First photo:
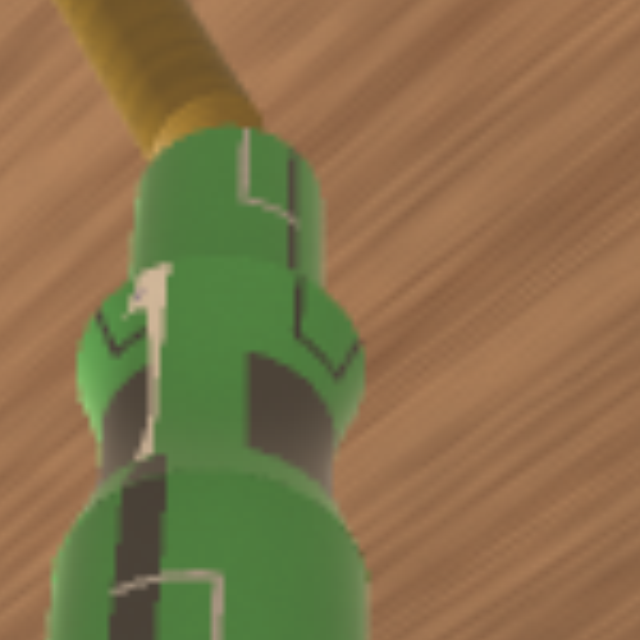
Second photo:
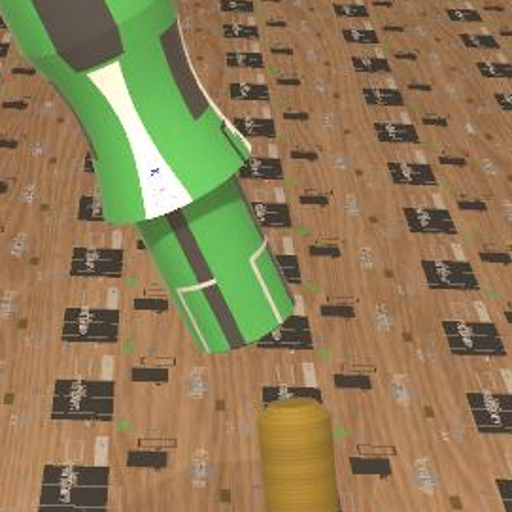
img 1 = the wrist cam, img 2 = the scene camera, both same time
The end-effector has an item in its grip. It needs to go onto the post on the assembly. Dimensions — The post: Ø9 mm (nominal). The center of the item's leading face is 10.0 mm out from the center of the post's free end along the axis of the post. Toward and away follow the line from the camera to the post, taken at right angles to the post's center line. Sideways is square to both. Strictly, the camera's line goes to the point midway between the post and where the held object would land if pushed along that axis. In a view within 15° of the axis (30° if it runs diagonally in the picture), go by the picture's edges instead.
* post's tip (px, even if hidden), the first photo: [215, 158]
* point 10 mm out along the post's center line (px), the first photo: [265, 238]
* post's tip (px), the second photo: [292, 402]
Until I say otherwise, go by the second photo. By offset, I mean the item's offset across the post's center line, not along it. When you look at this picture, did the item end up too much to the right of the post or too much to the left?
left
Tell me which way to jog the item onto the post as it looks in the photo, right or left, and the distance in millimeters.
Right, 4.7 millimeters
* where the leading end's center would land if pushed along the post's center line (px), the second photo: [253, 404]
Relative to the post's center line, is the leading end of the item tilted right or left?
right
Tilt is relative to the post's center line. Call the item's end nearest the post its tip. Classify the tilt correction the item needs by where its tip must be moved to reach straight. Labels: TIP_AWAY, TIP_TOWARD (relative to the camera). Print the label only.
TIP_TOWARD
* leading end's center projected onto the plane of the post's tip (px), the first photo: [180, 124]
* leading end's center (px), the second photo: [246, 323]
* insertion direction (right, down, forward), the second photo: [0.09, 0.96, 0.25]
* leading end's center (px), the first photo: [228, 204]
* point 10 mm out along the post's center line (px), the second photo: [285, 320]
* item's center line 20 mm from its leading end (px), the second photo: [175, 178]
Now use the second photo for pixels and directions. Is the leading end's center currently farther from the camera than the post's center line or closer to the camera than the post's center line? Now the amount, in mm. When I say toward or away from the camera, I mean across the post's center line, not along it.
0.7 mm farther
